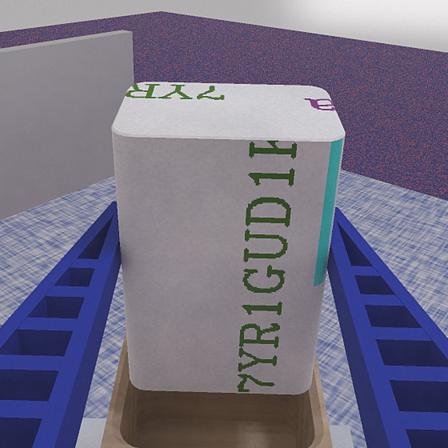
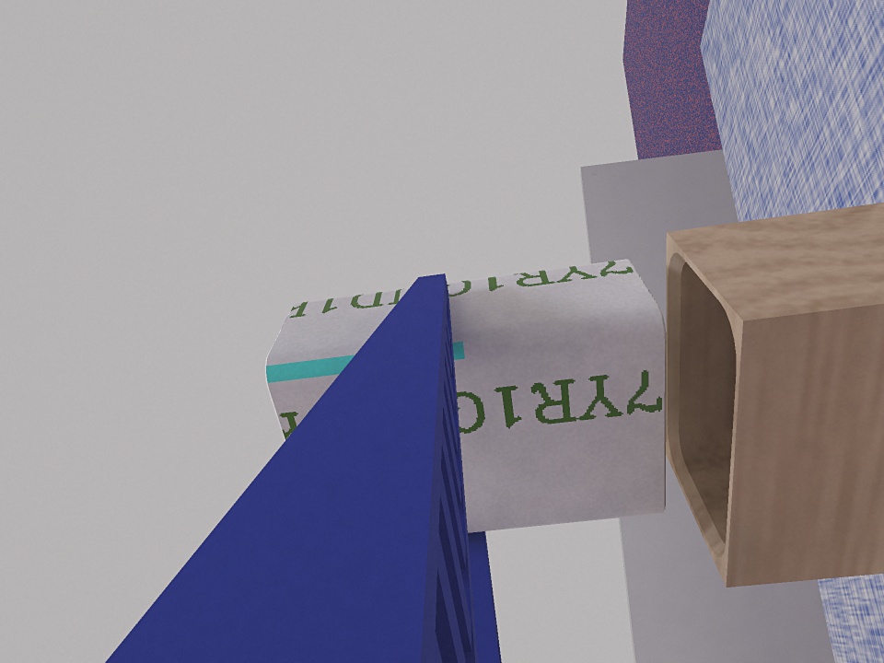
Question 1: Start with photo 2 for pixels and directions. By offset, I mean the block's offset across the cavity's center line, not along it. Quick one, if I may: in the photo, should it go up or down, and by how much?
Down, 4.7 mm
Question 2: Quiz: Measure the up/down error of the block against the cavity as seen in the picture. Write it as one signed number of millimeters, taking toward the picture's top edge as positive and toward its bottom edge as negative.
+4.7 mm
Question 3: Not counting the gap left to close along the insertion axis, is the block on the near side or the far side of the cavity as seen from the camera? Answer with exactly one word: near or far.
far
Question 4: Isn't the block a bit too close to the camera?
No
